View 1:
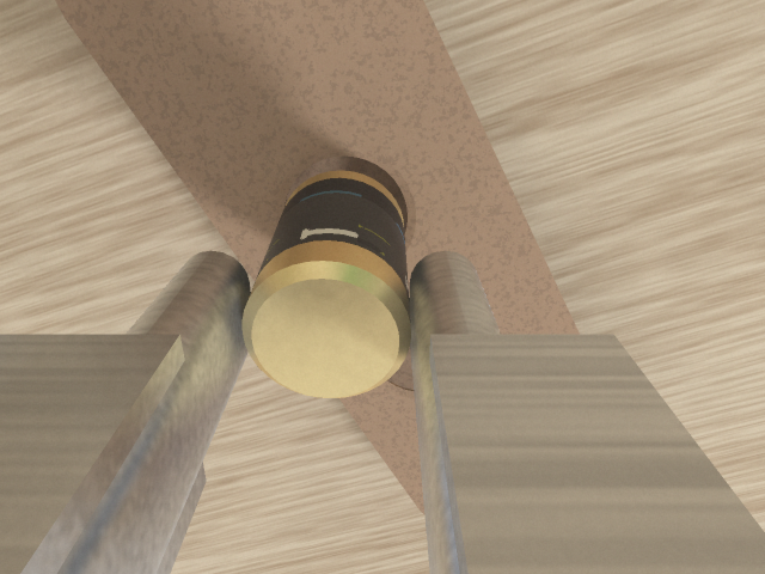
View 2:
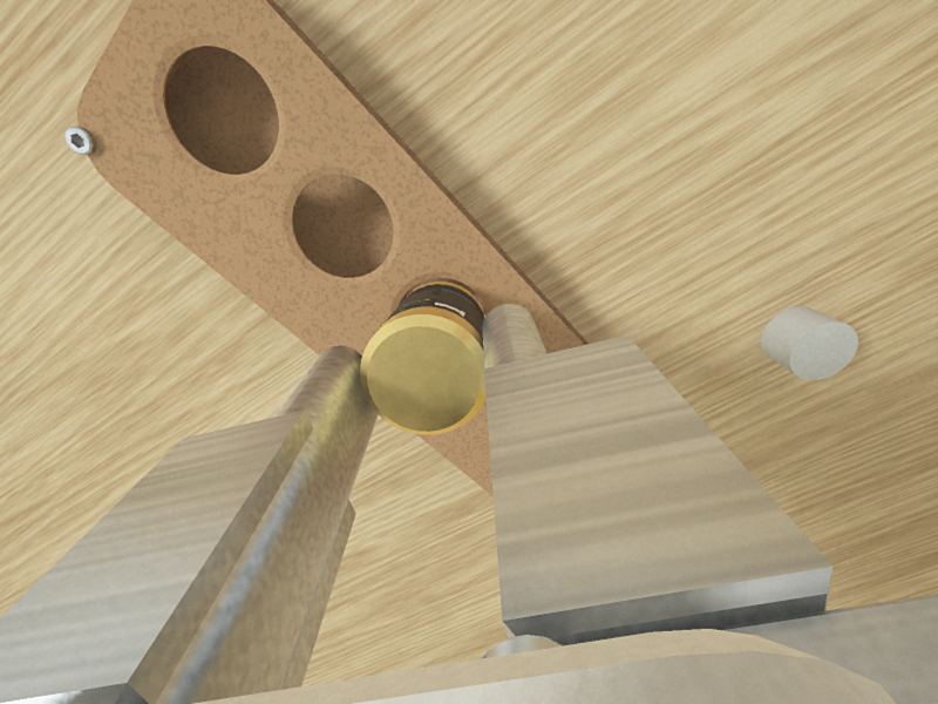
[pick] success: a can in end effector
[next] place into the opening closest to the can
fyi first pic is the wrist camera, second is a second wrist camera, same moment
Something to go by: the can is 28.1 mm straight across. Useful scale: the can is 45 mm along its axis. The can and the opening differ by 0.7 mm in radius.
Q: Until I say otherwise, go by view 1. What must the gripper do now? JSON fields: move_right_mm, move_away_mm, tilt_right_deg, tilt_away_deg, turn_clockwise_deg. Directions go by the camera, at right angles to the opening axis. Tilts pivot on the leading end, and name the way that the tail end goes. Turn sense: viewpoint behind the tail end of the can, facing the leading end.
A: {"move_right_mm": 0.2, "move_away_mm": -0.6, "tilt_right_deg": -1, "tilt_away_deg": -6, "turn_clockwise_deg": 0}
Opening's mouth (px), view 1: [345, 219]
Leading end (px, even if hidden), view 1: [343, 225]
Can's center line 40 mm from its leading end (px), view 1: [328, 324]
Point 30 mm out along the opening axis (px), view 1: [336, 268]
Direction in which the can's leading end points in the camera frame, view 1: [0.00, -0.52, 0.86]
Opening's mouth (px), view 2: [441, 323]
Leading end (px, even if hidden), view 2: [441, 325]
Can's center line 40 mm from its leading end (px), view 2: [426, 372]
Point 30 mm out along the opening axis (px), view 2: [434, 365]
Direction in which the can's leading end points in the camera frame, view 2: [0.02, -0.32, 0.95]
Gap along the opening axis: 3 mm
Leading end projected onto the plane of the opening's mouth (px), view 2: [442, 321]
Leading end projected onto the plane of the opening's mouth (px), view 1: [344, 221]
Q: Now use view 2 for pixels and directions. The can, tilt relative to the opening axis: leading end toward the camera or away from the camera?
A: Away
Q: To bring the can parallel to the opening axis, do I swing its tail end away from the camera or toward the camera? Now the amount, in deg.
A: Away, 6°
